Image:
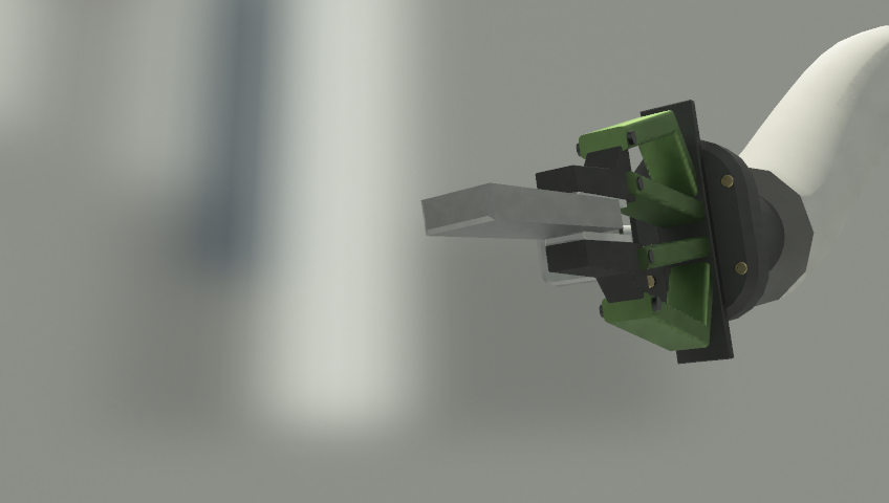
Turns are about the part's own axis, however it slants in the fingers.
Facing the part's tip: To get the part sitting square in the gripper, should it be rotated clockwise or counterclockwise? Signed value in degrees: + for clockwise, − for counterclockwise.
1

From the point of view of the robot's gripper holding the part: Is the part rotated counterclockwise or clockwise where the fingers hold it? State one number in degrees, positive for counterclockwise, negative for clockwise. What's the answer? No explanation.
-1
